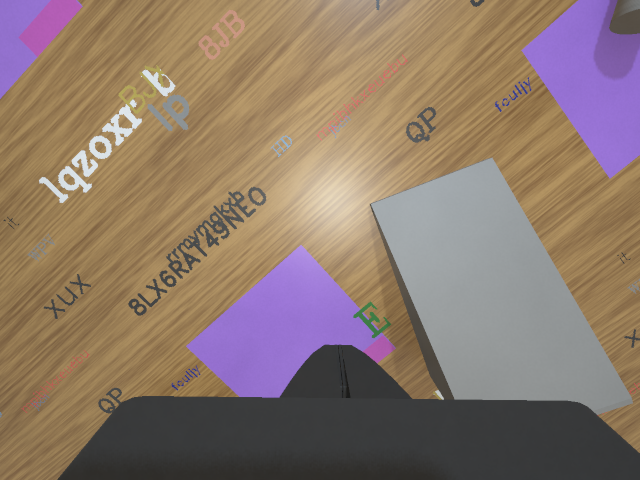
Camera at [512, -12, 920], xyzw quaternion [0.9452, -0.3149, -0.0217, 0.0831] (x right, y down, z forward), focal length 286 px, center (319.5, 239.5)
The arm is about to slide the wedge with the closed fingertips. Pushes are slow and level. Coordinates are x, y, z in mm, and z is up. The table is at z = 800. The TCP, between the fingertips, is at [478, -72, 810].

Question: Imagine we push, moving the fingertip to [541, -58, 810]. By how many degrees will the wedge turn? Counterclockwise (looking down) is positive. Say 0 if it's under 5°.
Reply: -34
